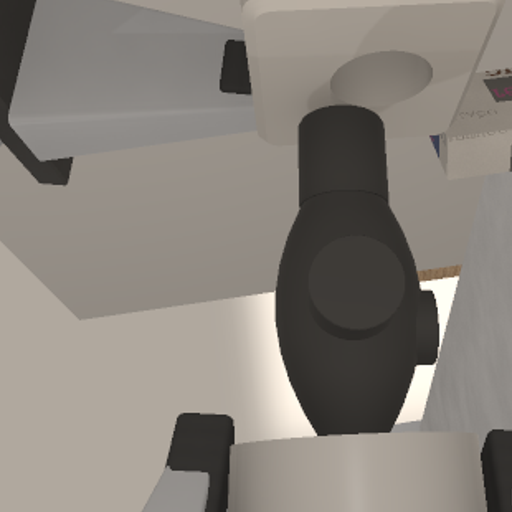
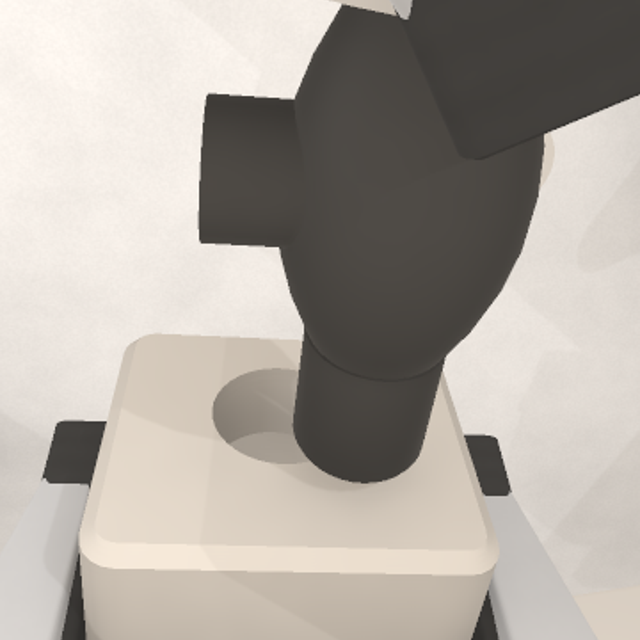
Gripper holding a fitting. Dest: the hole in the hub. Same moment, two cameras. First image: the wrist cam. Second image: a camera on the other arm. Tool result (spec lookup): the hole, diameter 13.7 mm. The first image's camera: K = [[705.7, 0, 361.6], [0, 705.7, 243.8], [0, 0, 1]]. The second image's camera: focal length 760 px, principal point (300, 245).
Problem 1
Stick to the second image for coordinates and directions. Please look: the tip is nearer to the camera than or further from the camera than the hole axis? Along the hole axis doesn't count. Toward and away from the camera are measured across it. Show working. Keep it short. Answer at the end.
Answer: The second image: tip at (357, 432), hole at (281, 412)
The first image: tip at (340, 125), hole at (381, 80)
Let g be the gap along the axis, d the offset away from the second image's camera, and s the offset to the right in the second image
s ≈ 7.4 mm
In the second image it looks -1.1 mm out along the axis: 0.74 g + 0.67 d - 0.04 s = -1.1
In the first image it looks -6.4 mm across the axis (right is positive): 0.94 d - 0.33 s = -6.4
Solving: g = 2.7 mm, d = -4.2 mm
Final answer: nearer
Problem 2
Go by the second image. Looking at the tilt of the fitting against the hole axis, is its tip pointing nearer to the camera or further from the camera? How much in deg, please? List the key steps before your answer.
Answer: Tip at (357, 432)
30 mm back along its center line: (413, 136)
If it were straight, that would be at (410, 125)
The difference has a component of 9.8 px nearer to the camera
At about 4.97 px/mm, that's 9.8 / 4.97 = 2.0 mm
Its back end leans asin(2.0 / 30) = 4° that way, so its tip points further from the camera
Final answer: further, 4°
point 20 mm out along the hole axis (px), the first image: (401, 222)
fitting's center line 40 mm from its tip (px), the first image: (353, 421)
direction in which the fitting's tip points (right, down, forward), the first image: [-0.05, -0.95, 0.31]
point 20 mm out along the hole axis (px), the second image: (299, 236)
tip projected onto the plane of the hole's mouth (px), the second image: (353, 454)
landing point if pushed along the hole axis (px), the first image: (338, 108)
